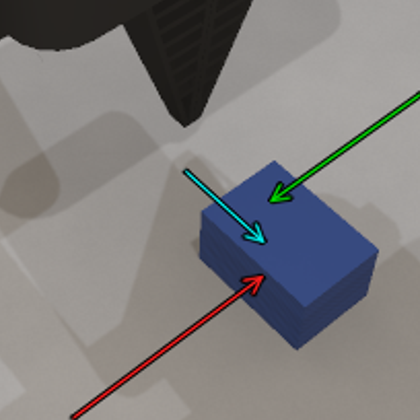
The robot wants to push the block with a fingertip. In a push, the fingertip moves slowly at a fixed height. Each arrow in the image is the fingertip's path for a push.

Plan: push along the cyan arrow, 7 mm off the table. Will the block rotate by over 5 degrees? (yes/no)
no
